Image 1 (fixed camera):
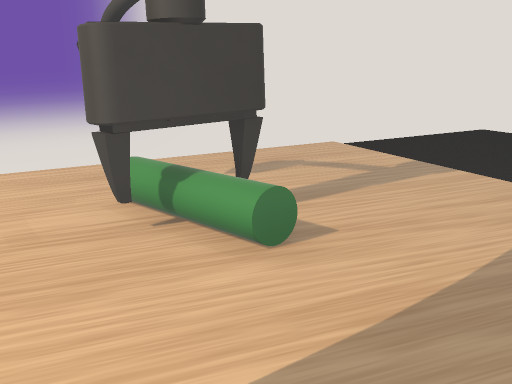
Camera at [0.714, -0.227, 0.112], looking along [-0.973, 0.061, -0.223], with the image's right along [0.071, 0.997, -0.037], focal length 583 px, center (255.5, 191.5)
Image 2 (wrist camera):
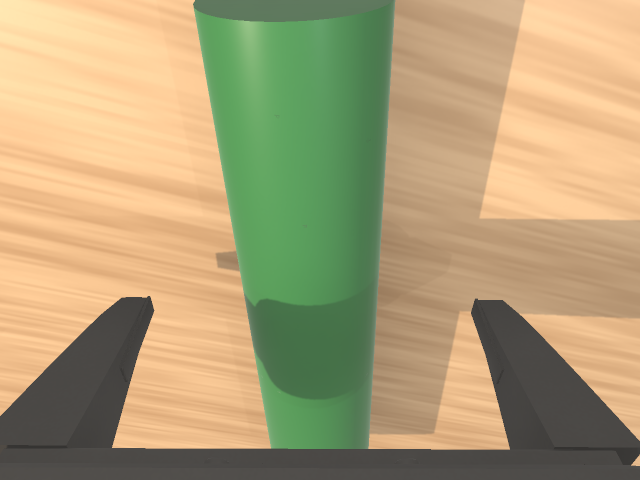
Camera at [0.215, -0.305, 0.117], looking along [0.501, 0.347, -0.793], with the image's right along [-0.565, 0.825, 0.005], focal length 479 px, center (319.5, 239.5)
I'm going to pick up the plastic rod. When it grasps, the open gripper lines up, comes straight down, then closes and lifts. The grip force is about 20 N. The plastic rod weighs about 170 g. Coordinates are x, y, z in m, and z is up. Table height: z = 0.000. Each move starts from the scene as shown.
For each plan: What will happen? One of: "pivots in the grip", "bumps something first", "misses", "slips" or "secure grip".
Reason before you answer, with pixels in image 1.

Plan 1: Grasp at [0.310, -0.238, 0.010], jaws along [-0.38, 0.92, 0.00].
Open fingertips: [143, 217] and [262, 198]
Their height above the table: 0.010 m
Way in: clear.
The fingers overlap it by 0.027 m from their tips.
Width at the pads: 0.039 m
Once gripped, the pads press on it about 15° from head-on.
Weight: about 170 g
Center of mass: [193, 194], 0.009 m horizontally from the middle of where it's gripped
The pads can hold that.
Answer: secure grip

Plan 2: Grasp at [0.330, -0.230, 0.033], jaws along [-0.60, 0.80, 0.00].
Open fingertips: [157, 192] and [266, 170]
Their height above the table: 0.033 m
Way in: clear.
The fingers overlap it by 0.004 m from their tips.
They meet a corner or a slope.
That's too steep for friction to hold.
Answer: slips
